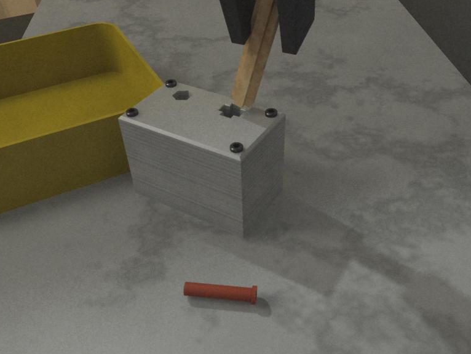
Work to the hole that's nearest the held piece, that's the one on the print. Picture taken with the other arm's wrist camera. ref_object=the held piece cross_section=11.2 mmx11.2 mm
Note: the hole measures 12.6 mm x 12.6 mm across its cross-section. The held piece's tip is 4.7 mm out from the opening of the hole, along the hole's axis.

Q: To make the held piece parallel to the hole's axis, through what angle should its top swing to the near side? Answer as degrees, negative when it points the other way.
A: -8

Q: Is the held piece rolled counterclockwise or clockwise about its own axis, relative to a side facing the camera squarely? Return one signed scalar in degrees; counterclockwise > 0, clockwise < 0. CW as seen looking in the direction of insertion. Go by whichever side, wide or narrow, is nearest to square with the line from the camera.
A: -16

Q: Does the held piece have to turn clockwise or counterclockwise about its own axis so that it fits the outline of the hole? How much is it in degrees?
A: Clockwise, 5 degrees

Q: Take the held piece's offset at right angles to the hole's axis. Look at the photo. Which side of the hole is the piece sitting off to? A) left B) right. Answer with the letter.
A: B

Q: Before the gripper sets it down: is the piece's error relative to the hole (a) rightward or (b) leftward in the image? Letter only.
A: a

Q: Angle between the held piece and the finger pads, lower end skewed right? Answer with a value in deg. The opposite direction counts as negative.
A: -16

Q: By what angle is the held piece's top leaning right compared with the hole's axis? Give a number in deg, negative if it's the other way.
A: 14

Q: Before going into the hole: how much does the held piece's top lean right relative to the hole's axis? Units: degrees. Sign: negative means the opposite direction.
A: 14
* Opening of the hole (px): (231, 110)
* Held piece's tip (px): (242, 101)
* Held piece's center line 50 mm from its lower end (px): (268, 9)
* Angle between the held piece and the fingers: 24 degrees
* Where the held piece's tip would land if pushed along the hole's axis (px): (242, 109)
